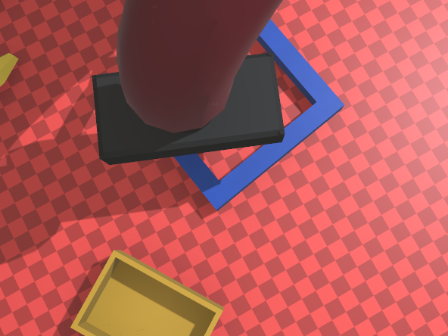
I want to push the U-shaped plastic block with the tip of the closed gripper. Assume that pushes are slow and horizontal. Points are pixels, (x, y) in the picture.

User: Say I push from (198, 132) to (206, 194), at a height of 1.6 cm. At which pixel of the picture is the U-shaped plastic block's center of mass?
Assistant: (252, 124)

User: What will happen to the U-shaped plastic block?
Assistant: It slides, and turns counterclockwise by about 20° (seen from above).
